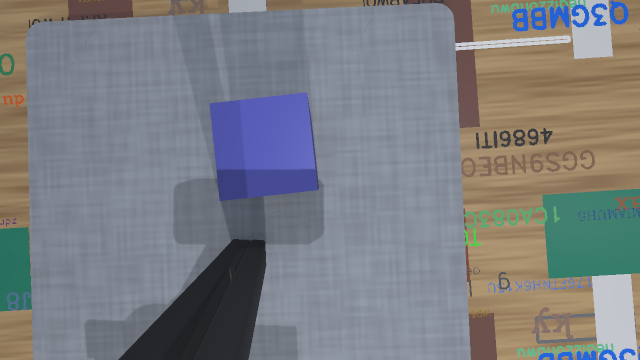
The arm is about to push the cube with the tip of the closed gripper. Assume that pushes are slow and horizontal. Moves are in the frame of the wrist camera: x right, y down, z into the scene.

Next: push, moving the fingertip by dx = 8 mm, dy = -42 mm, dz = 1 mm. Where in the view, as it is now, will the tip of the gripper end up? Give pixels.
(263, 182)

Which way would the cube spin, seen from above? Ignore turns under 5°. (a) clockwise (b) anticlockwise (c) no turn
a
